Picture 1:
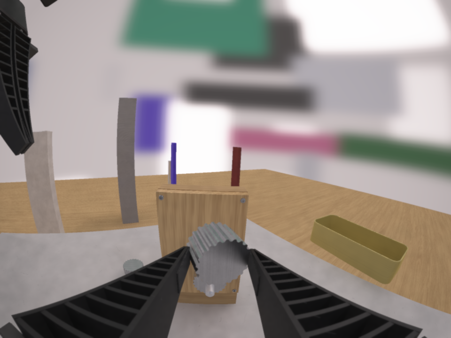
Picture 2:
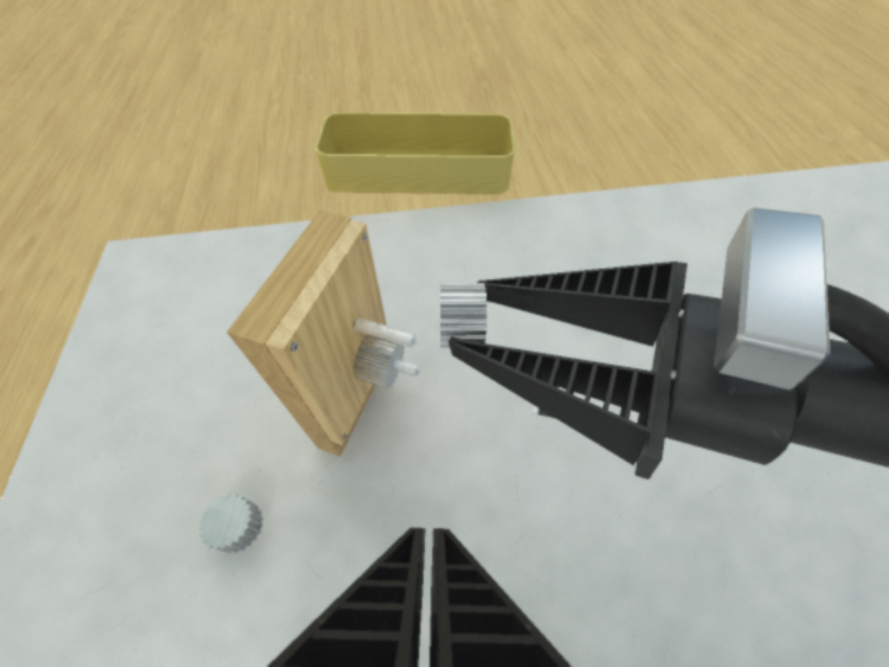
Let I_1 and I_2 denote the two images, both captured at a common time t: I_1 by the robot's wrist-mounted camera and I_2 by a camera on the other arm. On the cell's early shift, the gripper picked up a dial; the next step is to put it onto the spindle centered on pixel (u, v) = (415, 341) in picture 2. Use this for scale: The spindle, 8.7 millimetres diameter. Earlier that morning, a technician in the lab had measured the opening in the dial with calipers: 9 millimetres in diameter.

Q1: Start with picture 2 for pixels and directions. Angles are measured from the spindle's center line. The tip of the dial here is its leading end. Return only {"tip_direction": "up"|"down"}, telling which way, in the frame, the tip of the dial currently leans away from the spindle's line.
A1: {"tip_direction": "down"}
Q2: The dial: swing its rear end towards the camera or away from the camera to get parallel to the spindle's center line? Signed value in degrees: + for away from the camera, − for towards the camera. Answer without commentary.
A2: -10.7
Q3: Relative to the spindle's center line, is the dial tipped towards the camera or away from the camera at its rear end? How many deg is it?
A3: away, 10.7°
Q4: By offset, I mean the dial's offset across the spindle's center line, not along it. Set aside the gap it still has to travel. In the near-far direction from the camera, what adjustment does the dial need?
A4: Move it farther from the camera.
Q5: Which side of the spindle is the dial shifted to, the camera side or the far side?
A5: The camera side, 28.2 mm.
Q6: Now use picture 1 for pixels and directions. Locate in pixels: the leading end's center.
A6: (211,244)
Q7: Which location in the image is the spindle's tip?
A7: (210,266)
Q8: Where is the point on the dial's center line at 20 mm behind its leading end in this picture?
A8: (222,261)
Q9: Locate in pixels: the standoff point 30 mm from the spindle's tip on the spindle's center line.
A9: (210,291)
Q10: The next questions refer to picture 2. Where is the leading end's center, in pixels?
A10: (440,316)
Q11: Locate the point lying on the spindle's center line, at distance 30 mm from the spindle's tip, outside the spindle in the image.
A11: (461,355)
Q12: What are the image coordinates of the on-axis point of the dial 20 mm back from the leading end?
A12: (477,316)
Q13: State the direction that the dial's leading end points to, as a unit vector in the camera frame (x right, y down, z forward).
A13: [-1.00, 0.00, 0.00]
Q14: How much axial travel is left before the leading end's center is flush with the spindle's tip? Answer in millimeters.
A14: 16.6 mm
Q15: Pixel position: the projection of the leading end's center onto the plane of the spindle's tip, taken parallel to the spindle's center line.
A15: (412,308)
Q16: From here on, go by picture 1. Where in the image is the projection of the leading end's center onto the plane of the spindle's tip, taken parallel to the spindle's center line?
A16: (211,233)
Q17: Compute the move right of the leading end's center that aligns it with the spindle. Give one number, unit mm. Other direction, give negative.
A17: -0.9
